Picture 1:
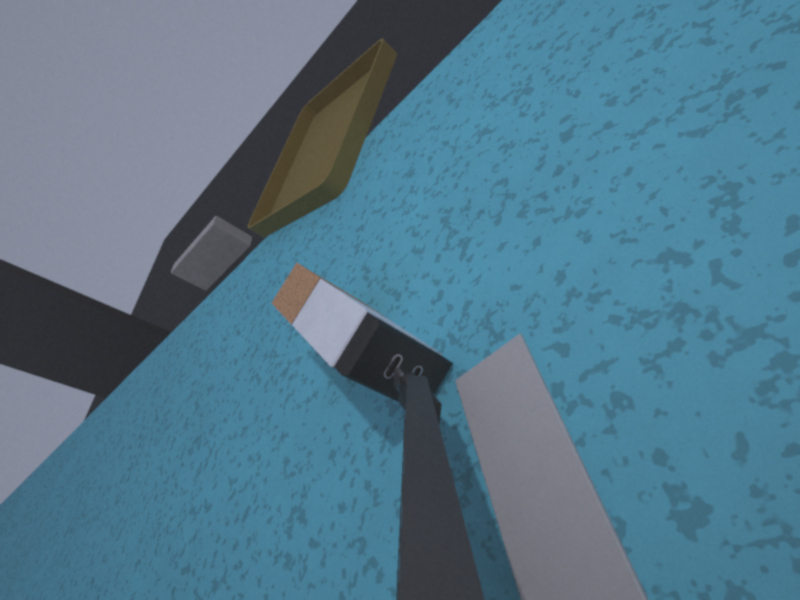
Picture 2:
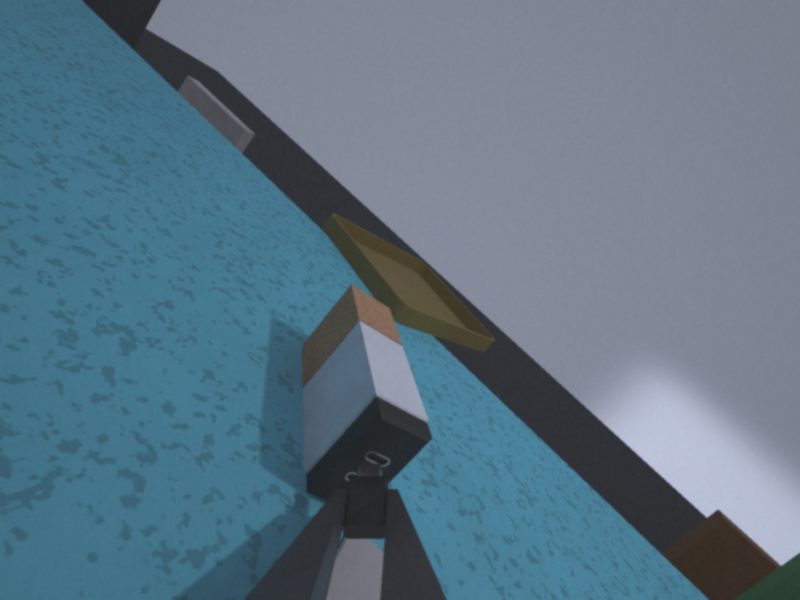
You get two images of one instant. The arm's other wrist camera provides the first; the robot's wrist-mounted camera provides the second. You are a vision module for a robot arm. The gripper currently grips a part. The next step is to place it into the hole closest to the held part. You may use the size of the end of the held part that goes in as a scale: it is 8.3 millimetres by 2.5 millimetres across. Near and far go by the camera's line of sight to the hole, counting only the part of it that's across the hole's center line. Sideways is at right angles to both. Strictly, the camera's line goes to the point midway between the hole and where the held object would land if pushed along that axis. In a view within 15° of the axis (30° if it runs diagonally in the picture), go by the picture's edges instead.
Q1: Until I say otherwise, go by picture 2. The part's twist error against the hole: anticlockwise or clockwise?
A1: The twist error is anticlockwise.
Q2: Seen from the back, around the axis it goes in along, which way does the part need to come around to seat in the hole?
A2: Clockwise
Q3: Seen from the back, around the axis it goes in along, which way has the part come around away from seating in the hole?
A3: Counterclockwise
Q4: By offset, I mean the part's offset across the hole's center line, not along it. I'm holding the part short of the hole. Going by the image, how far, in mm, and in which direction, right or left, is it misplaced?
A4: 2.9 mm, left
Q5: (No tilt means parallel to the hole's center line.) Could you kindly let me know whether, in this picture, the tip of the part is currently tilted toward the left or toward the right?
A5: The tip is tilted toward the right.
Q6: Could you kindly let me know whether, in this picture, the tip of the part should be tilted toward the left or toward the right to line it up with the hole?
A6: The tip should be tilted toward the left.
